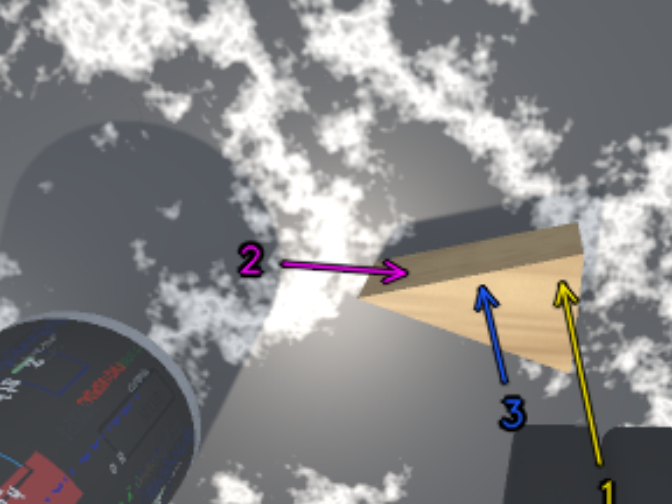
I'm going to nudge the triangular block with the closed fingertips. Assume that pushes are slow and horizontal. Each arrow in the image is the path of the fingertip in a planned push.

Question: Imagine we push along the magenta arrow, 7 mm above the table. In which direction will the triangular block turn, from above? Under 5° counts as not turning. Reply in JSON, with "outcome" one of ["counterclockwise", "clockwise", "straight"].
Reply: {"outcome": "straight"}
